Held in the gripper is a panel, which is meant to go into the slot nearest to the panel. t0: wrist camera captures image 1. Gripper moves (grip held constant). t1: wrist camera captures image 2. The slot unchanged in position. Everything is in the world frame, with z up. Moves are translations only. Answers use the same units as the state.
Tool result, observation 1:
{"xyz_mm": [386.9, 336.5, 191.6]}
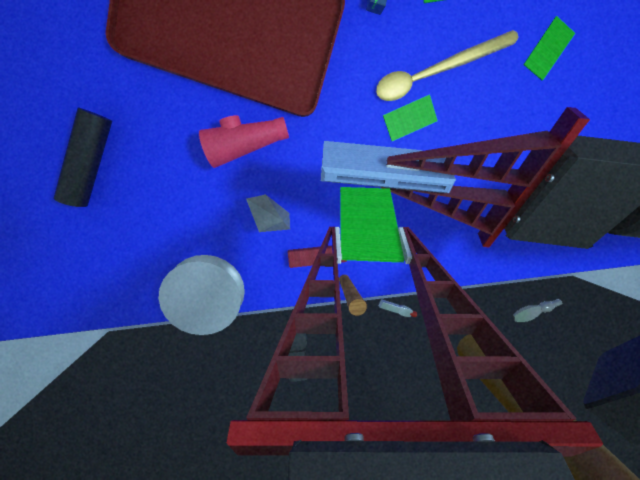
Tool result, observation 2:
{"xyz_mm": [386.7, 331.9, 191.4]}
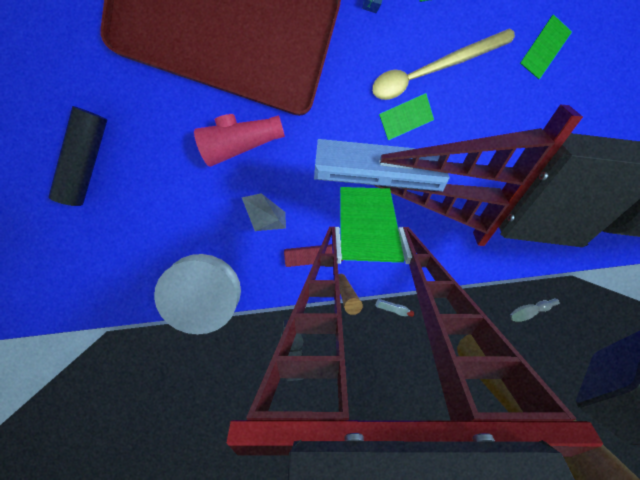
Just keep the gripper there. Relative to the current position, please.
[0.0, 0.0, 0.0]
